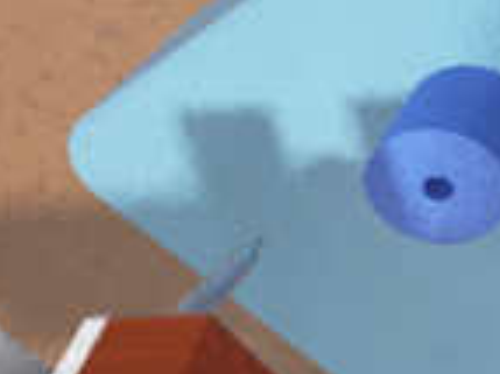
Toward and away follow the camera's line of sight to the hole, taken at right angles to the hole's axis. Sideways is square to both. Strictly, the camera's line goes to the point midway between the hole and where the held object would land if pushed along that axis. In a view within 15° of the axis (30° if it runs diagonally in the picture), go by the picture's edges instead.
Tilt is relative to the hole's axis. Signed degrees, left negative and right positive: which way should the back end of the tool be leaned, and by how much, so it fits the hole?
+7°
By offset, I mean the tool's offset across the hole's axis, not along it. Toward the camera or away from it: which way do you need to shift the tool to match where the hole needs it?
Toward
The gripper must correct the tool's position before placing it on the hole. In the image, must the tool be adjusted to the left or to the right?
To the right
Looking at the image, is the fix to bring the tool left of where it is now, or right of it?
The fix is to bring it right.
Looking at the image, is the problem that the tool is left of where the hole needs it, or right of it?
It's left of it.
